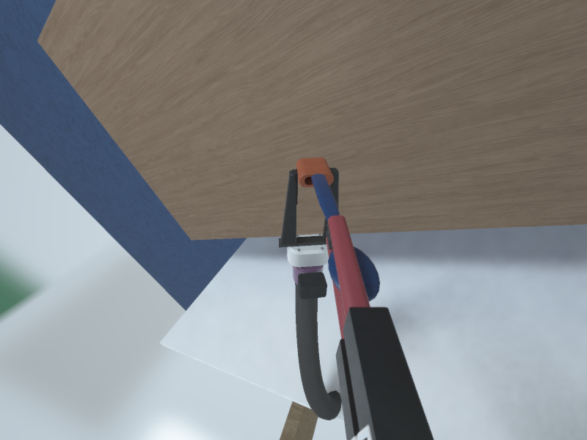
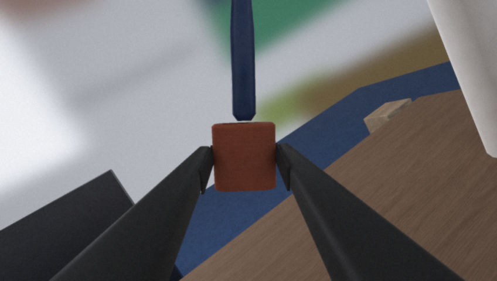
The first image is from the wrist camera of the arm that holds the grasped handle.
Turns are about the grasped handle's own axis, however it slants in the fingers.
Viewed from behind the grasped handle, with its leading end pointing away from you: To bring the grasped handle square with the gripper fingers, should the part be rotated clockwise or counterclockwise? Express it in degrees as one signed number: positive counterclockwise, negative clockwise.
0
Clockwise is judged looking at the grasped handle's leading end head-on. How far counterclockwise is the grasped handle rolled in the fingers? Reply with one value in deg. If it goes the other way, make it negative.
0
